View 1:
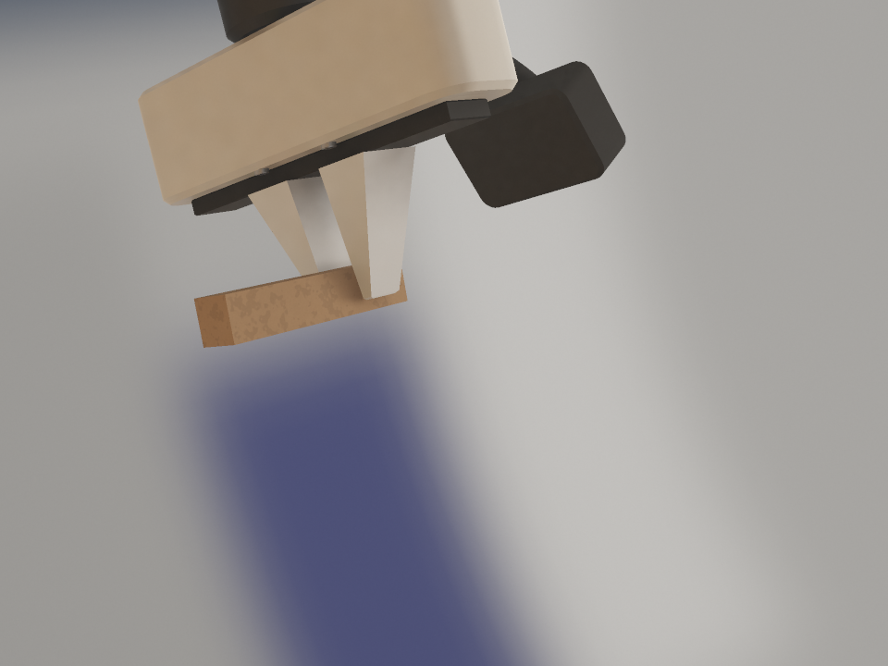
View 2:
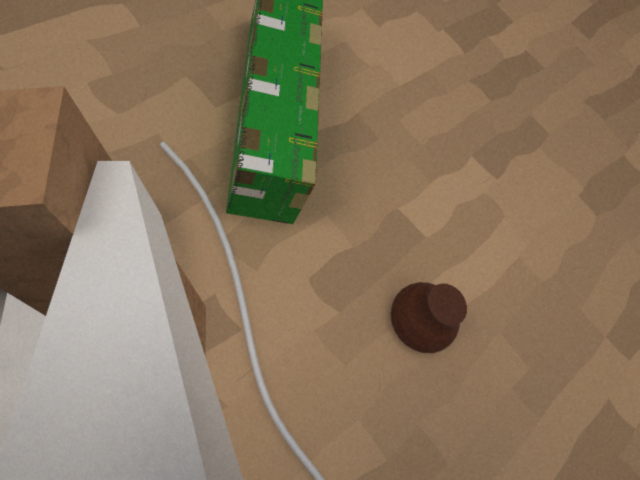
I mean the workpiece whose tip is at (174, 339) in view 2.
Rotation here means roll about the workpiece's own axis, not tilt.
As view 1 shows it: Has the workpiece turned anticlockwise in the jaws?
no
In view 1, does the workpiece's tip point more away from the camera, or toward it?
toward
